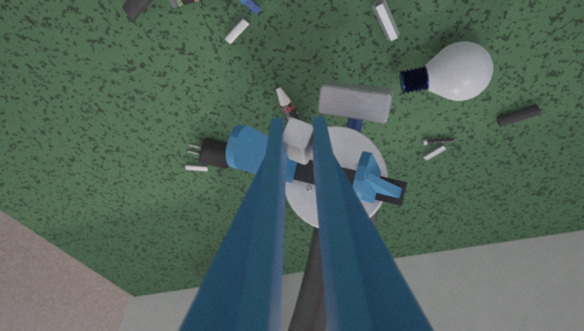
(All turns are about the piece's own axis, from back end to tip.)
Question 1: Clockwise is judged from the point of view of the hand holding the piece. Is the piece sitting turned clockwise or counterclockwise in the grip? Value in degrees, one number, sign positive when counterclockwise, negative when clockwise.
-24
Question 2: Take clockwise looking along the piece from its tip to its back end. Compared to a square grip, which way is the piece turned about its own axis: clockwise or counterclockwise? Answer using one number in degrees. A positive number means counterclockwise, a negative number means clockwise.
24
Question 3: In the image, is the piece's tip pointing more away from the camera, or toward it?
away
